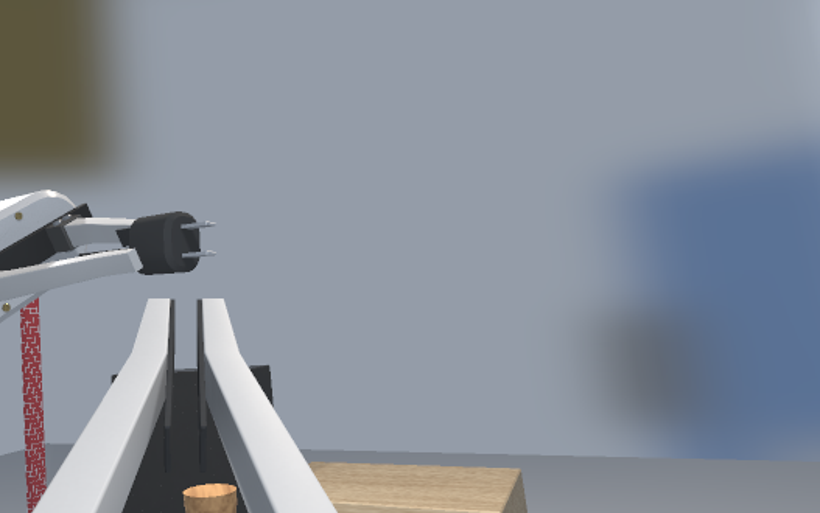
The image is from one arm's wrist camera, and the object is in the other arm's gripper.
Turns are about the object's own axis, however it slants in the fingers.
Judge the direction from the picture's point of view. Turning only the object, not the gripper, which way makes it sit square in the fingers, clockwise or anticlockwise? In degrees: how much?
anticlockwise, 29 deg
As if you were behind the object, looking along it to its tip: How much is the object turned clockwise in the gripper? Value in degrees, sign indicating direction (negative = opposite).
-29
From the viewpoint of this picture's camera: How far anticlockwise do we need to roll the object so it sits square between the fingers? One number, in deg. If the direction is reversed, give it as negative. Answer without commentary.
+29
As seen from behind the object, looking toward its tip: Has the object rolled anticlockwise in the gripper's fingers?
yes
